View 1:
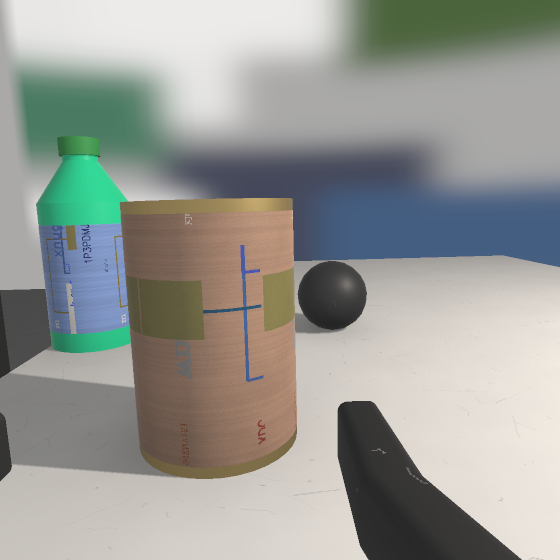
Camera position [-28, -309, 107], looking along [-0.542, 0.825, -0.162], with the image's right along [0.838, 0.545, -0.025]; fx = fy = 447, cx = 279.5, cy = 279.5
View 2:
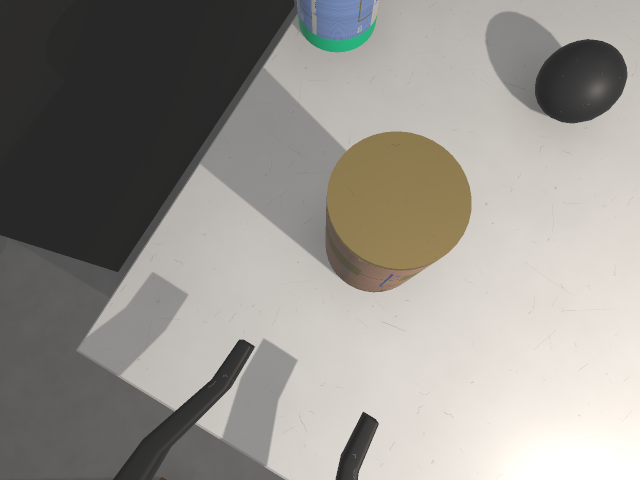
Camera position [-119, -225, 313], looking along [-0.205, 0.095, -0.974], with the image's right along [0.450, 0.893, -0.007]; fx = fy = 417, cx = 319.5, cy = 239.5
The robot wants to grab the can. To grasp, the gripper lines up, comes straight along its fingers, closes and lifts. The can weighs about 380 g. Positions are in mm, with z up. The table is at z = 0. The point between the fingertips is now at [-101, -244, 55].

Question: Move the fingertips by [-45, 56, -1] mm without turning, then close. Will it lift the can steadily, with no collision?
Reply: No

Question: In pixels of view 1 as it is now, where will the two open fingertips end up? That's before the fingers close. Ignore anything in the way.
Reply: [102, 349] and [296, 344]

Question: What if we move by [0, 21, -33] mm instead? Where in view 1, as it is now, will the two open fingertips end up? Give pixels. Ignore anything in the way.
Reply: [102, 519] and [369, 512]

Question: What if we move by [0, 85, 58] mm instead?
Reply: [233, 189] and [439, 184]
